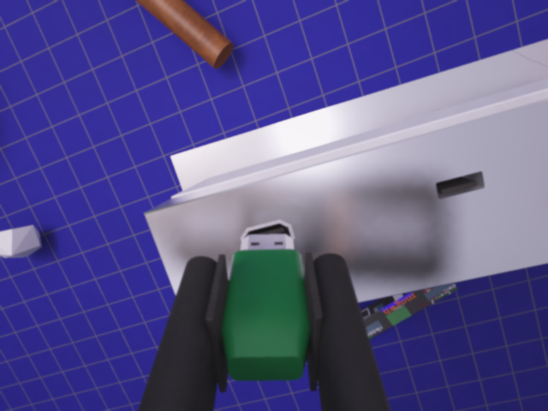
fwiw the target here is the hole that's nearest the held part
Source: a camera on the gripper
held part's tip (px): (267, 240)
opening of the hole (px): (266, 234)
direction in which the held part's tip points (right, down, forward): [0.00, -0.51, 0.86]
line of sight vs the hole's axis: 20°
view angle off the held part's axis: 37°
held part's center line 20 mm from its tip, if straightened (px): (256, 271)
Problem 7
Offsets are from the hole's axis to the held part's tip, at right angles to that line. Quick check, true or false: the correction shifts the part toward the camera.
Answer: False
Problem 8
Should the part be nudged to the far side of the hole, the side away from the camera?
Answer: Yes
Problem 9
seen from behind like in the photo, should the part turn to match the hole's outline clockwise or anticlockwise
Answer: anticlockwise
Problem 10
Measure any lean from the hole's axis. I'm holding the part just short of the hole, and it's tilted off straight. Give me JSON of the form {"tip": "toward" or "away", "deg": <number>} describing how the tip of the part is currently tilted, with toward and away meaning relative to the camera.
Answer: {"tip": "toward", "deg": 15}
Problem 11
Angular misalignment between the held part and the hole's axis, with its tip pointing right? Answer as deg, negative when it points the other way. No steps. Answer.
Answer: -11
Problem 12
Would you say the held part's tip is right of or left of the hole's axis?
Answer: right
